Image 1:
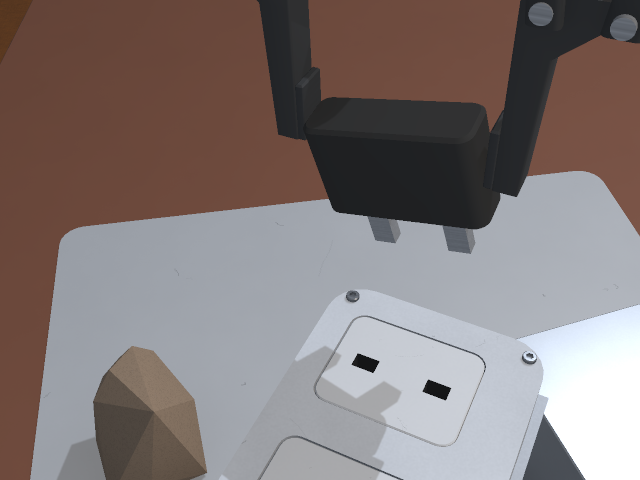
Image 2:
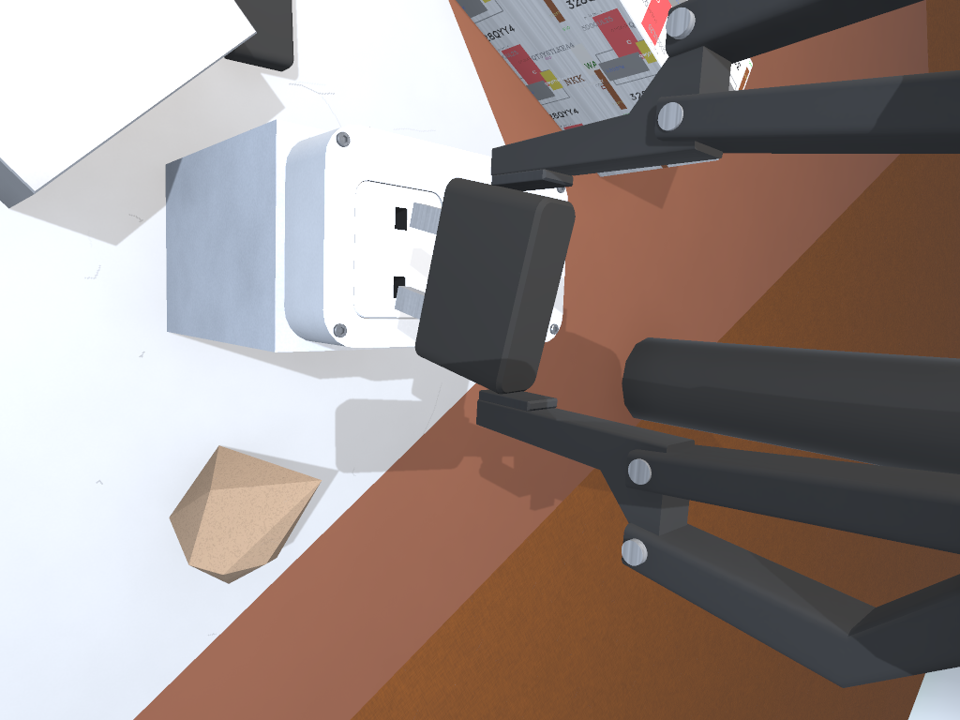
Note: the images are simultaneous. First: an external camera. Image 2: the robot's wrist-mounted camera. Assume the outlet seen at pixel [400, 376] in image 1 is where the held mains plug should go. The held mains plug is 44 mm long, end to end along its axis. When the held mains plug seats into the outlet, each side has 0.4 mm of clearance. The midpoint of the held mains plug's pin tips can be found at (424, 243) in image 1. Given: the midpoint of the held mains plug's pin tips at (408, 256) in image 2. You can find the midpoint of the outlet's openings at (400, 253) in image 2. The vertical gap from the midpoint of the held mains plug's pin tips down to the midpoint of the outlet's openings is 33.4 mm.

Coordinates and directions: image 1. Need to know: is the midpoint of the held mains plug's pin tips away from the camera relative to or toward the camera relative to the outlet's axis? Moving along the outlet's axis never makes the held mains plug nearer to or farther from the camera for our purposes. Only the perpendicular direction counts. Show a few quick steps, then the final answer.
Image 1: tip at (424, 243), outlet at (400, 376)
Image 2: tip at (408, 256), outlet at (400, 253)
Let g be the gap along the axis, d the offset away from image 1's camera, and s the offset to the right in image 1
s ≈ 2.7 mm
In image 1 it looks 36.9 mm out along the axis: 0.6 g + 0.8 d - 0.01 s = 36.9
In image 2 it looks 2.0 mm out along the axis: 0.58 g - 0.8 d - 0.14 s = 2.0
Solving: g = 33.3 mm, d = 21.2 mm
Answer: Away

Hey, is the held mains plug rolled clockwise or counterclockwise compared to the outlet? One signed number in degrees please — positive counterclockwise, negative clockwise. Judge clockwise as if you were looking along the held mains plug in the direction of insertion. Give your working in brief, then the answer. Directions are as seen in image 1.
Across its tip, its midline runs from (378, 236) to (473, 249)
Matched to the outlet, that would run from (378, 236) to (473, 249)
So it's rolled about 0°
Answer: 0

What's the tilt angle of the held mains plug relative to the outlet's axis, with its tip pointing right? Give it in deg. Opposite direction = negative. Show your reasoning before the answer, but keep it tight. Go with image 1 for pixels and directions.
Tip at (424, 243)
30 mm back along its center line: (401, 160)
If it were straight, that would be at (434, 156)
The difference has a component of 31.5 px left
At about 4.01 px/mm, that's 31.5 / 4.01 = 7.9 mm
Its tail end leans asin(7.9 / 30) = 15° that way, so its tip points right
Answer: 15

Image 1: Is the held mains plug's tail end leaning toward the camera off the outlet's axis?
Yes

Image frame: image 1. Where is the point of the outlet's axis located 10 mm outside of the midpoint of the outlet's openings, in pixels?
(402, 354)

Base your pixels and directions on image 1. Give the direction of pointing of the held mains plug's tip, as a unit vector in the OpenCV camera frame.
[0.28, 0.69, 0.67]

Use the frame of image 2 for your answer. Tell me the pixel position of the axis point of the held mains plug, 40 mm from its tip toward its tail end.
(524, 296)

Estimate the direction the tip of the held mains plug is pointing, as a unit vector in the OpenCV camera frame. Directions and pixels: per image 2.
[-0.73, -0.32, 0.60]

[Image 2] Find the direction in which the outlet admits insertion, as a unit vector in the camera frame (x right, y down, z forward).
[-0.67, -0.09, 0.73]

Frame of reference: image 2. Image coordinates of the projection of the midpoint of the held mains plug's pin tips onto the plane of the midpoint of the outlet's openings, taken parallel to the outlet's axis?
(342, 259)

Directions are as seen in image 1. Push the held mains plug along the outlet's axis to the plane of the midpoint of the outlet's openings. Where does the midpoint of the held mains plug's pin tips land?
(415, 321)
